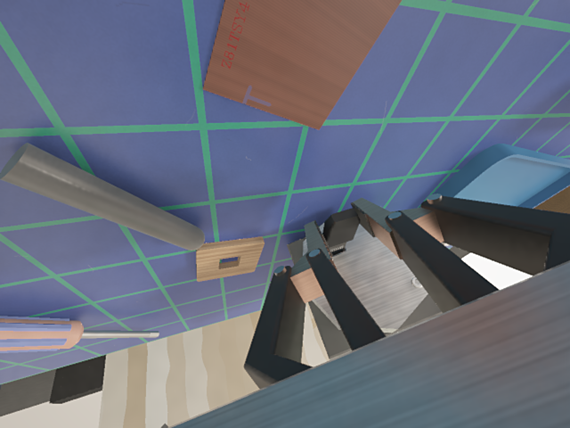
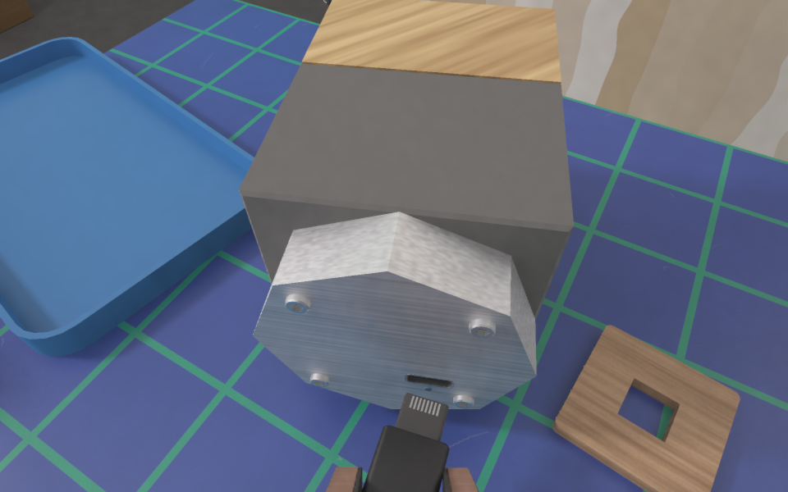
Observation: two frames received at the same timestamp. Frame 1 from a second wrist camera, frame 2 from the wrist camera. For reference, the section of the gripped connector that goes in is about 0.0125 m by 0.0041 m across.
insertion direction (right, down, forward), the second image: [0.16, -0.76, 0.63]
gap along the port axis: 6.0 mm
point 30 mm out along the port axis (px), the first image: (334, 229)
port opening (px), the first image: (335, 251)
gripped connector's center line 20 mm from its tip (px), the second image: (406, 473)
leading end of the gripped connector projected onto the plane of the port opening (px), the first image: (335, 251)
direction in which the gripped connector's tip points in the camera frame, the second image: [0.31, -0.73, 0.61]
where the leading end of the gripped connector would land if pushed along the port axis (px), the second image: (429, 381)
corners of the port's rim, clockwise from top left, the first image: (324, 252), (342, 244), (346, 250), (327, 258)
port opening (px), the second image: (429, 381)
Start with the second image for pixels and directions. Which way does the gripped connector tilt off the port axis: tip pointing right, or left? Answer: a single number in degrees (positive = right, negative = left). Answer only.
9
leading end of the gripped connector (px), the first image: (334, 247)
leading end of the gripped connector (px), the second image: (426, 401)
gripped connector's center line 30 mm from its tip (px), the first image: (342, 220)
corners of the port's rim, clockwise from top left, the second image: (406, 374), (452, 381), (451, 387), (406, 381)
